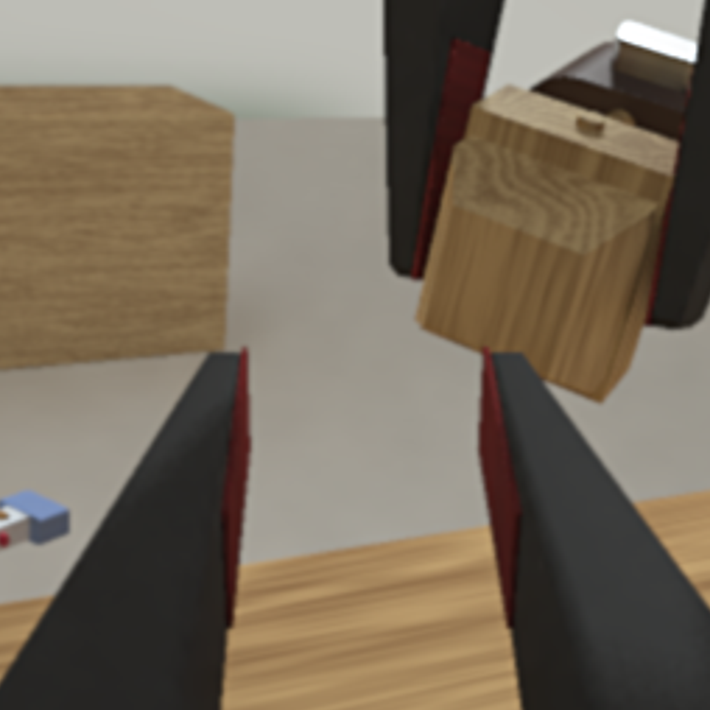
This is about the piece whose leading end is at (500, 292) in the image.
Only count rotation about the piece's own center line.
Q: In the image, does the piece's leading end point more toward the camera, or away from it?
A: Toward
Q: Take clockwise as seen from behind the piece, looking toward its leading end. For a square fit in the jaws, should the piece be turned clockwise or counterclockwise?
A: Clockwise
